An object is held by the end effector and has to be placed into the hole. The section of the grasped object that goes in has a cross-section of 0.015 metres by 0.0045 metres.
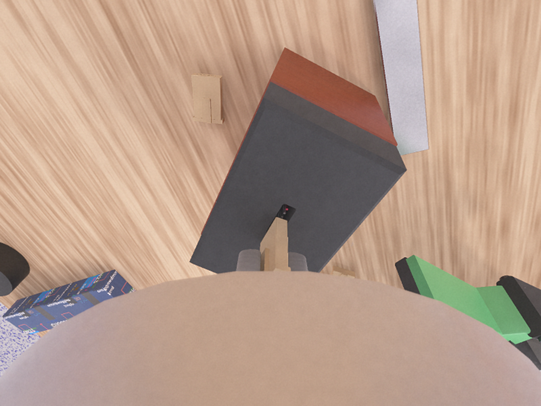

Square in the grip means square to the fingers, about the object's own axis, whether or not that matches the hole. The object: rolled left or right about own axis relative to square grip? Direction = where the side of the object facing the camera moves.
Right
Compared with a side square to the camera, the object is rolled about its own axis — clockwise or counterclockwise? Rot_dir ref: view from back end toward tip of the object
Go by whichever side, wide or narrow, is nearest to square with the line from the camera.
Clockwise
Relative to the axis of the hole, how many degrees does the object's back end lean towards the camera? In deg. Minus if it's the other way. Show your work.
If it were straight, the object would be seen about 41° from end-on
It's seen about 43° from end-on
Its back end leans 43 - 41 = 2° farther from the camera, so its tip points closer to the camera
So: -2
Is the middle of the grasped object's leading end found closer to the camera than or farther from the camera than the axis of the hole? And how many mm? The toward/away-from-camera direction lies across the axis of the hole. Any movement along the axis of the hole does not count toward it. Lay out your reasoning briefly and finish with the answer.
Tip at (273, 232), hole at (280, 221)
Gap along the axis ≈ 0.6 mm
Pushed straight in, it lands at (273, 231)
Its miss has a component of 10.8 px farther from the camera
Scale that way ≈ 2.1 px/mm
Offset = 10.8 / 2.1 = 5.1 mm
So: 5.1 mm farther
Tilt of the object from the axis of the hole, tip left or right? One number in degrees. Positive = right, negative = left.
-6
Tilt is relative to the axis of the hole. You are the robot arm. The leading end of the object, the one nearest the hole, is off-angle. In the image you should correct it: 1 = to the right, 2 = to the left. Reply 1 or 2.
1
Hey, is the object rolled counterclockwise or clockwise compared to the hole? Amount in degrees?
1 degree counterclockwise
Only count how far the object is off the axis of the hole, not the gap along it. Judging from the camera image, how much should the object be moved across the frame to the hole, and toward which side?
1.9 mm toward the right
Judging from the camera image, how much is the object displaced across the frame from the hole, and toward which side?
1.9 mm toward the left
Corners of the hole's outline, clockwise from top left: (283, 203), (296, 209), (277, 238), (265, 232)
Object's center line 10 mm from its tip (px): (272, 252)
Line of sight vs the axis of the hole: 39 degrees
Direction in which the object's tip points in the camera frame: [0.03, -0.62, 0.79]
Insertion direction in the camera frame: [0.12, -0.57, 0.81]
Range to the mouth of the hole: 11.7 cm
